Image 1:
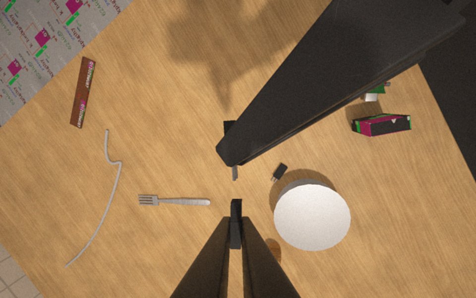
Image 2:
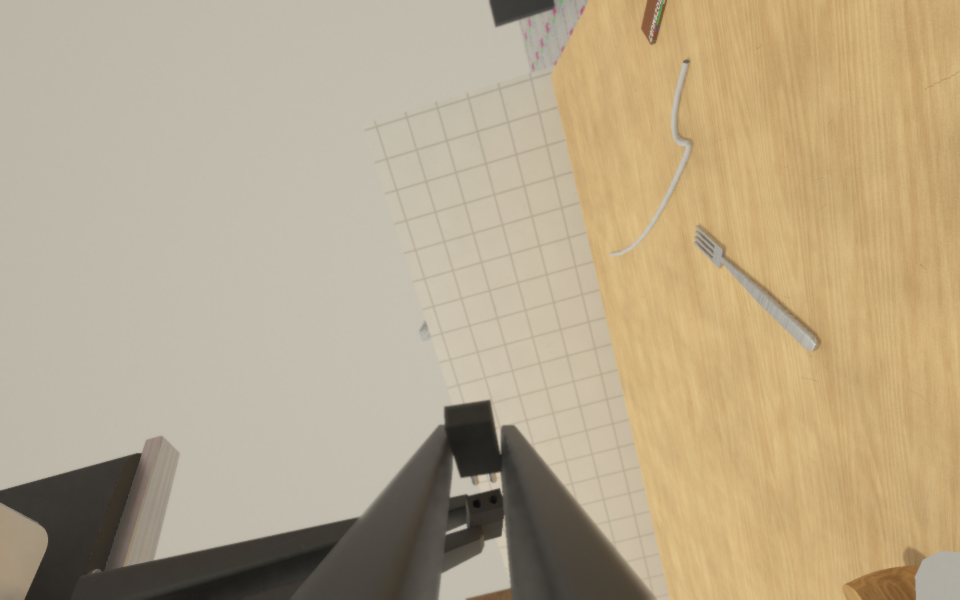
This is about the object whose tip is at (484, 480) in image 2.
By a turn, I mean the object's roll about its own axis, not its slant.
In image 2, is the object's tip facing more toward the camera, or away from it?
Away

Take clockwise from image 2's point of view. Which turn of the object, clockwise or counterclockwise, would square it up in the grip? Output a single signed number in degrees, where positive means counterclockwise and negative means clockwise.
-5
